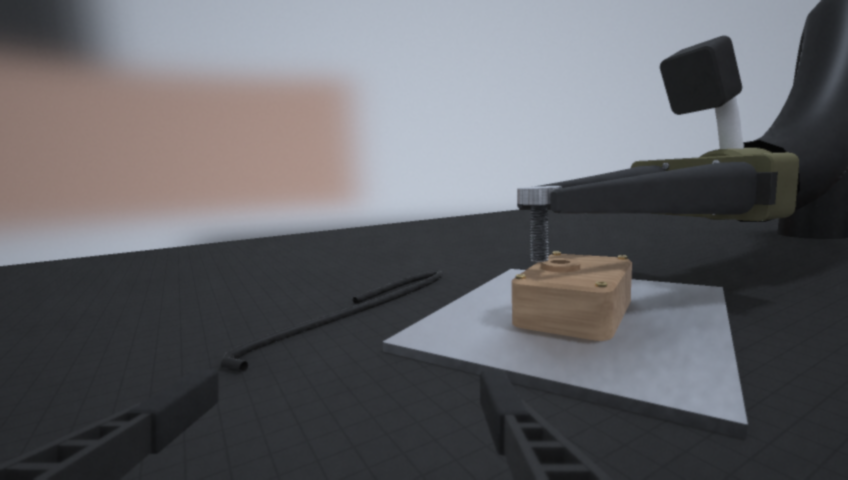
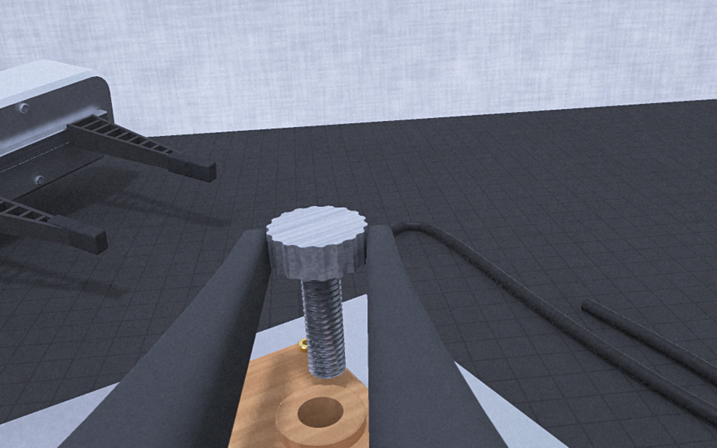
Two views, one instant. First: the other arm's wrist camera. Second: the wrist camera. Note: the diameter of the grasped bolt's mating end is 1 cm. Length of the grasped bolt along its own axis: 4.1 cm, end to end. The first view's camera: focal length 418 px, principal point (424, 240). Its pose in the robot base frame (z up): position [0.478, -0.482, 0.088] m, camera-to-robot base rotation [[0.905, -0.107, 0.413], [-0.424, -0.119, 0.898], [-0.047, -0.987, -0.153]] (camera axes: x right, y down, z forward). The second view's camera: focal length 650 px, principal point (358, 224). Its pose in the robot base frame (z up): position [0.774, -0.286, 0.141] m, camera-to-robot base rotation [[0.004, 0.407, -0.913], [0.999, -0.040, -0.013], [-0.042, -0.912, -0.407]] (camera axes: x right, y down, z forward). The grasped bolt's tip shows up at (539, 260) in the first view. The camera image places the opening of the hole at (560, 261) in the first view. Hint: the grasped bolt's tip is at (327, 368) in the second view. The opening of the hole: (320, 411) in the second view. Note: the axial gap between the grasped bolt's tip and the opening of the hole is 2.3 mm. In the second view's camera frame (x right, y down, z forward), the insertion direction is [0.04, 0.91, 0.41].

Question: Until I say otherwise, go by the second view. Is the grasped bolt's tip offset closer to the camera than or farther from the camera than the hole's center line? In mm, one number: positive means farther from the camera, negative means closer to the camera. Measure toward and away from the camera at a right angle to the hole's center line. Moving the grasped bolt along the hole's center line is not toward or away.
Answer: 14
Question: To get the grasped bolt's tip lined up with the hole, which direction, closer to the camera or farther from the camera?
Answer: closer
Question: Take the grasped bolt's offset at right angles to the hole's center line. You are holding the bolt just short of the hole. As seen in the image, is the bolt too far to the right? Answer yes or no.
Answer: Yes
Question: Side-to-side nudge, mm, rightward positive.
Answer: -3 mm
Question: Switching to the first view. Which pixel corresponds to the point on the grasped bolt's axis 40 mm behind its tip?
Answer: (539, 189)
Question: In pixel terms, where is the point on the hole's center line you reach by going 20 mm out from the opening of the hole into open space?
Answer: (560, 227)
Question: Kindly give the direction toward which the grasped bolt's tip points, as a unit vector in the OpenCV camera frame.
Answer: [0.05, 0.99, 0.15]
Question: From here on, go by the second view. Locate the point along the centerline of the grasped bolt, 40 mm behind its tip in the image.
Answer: (317, 230)
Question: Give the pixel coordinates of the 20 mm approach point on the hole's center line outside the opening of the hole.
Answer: (314, 343)
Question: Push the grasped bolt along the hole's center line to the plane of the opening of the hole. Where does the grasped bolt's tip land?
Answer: (328, 375)
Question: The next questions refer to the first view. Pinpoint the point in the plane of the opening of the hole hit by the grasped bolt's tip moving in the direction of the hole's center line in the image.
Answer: (539, 264)
